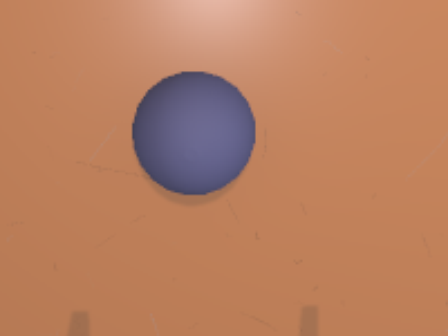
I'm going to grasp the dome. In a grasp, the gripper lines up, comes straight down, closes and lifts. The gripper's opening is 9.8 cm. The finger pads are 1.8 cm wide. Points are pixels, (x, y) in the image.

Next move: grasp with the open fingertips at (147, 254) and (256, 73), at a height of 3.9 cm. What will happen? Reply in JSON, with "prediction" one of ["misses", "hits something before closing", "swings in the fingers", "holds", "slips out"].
{"prediction": "misses"}
